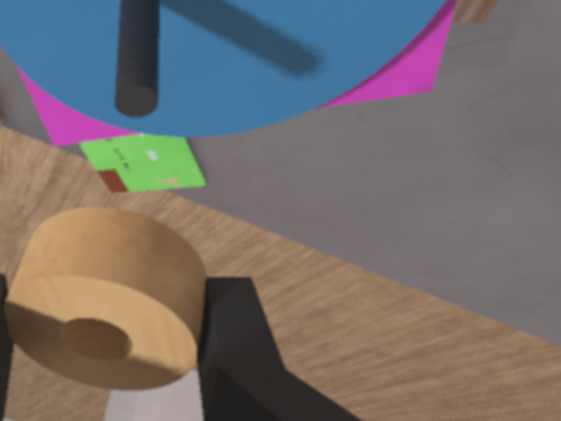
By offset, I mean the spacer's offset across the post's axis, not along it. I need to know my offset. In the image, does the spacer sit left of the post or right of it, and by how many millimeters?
Left of it, 2.6 mm
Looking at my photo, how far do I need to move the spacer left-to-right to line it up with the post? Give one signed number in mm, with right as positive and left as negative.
+2.6 mm
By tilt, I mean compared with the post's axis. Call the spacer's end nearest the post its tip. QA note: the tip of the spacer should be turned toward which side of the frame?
Left
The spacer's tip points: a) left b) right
b
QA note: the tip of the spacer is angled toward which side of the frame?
Right
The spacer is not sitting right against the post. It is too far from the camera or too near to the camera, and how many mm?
Too near to the camera, by 6.4 mm.
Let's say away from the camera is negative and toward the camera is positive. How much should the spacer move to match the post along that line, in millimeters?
-6.4 mm
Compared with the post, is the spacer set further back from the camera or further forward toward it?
Further forward
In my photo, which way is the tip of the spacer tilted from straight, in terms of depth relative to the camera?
Away from the camera
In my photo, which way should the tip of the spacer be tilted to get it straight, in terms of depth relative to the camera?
Toward the camera
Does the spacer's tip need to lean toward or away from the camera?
It needs to lean toward the camera.
